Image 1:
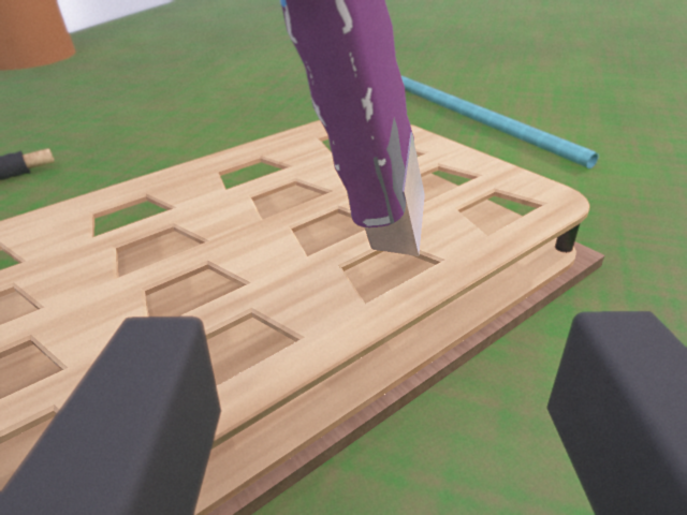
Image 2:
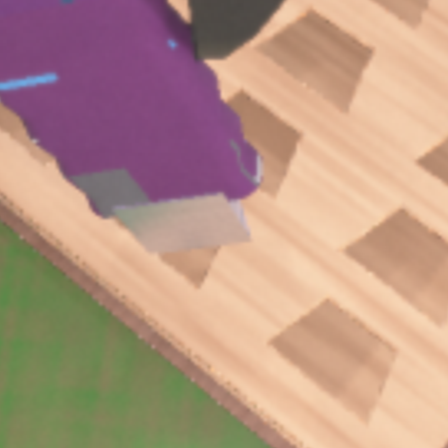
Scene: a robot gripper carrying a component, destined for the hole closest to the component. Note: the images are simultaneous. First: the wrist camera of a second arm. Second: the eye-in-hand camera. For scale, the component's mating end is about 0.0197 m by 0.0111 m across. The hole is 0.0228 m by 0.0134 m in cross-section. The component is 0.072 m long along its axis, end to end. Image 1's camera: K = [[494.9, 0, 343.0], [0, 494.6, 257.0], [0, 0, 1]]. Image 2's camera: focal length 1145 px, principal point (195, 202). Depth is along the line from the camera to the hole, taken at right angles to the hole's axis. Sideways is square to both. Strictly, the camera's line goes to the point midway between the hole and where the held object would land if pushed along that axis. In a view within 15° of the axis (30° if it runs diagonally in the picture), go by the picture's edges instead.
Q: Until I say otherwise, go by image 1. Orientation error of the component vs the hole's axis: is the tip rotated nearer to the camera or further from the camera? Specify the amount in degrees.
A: 11 deg further

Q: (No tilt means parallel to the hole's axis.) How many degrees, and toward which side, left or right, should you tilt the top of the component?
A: 12 degrees, right

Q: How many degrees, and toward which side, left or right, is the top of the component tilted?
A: 12 degrees, left

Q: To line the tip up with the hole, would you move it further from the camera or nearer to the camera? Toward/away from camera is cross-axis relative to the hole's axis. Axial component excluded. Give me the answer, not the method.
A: nearer

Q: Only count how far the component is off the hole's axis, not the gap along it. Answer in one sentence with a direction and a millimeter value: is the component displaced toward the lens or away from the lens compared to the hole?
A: It is displaced 5.6 mm away from the lens.

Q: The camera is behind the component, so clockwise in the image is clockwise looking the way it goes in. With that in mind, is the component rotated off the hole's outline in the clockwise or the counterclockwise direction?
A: It's rotated off in the counterclockwise direction.

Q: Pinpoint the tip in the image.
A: (398, 228)

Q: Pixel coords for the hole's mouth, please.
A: (385, 265)

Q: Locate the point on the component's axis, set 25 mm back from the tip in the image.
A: (375, 137)

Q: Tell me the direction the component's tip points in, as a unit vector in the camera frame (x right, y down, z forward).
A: [0.26, 0.67, 0.69]

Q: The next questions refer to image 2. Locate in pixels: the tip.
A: (202, 222)

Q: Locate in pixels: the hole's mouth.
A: (174, 222)

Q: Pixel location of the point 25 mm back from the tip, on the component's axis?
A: (155, 155)

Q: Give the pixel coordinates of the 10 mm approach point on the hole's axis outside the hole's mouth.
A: (167, 206)

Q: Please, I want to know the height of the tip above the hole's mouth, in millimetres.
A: 6.8

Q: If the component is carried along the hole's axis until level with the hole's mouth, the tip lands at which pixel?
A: (206, 233)

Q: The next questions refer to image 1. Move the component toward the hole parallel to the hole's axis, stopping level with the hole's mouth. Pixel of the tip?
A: (398, 251)
